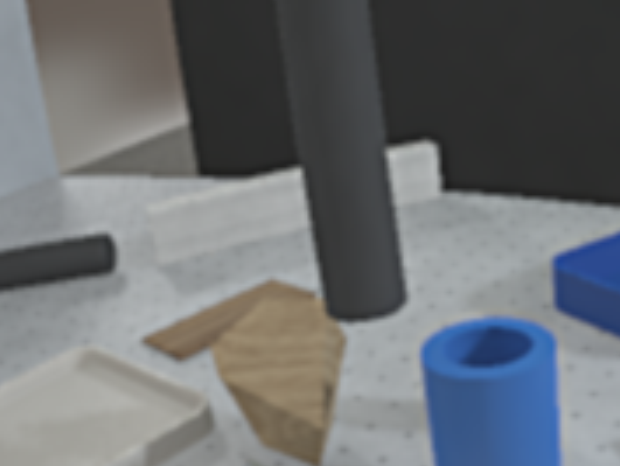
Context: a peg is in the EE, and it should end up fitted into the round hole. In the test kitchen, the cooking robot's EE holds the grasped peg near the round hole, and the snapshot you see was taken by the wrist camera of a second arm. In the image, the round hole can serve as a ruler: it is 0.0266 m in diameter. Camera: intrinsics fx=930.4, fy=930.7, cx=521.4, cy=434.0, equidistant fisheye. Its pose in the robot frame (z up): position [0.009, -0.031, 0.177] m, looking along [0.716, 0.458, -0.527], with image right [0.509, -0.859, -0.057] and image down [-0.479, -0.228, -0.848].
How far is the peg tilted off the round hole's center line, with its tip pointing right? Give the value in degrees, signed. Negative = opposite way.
2

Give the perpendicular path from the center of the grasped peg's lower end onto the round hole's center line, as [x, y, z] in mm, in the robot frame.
[4.8, -39.9, 0.0]

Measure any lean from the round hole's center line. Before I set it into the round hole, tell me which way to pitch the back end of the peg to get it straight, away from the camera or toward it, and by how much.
Toward the camera by 8°

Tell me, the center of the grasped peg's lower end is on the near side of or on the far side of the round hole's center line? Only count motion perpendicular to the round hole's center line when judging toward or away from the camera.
far side

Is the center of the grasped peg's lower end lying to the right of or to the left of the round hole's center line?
left

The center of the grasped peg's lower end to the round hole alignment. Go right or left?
right

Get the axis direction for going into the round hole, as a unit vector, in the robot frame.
[0.00, 0.00, -1.00]

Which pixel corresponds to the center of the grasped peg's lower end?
[367, 311]

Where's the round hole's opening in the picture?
[487, 346]

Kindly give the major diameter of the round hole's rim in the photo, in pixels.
92

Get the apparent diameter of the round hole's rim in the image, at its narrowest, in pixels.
41

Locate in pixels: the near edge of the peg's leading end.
[366, 322]

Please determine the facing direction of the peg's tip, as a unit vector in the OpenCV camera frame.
[0.10, 0.91, 0.41]

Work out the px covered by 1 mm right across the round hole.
3.5

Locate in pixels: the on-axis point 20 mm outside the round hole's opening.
[482, 282]

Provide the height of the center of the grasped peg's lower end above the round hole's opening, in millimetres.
6.0

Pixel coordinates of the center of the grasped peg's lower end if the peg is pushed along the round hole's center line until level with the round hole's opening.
[370, 329]
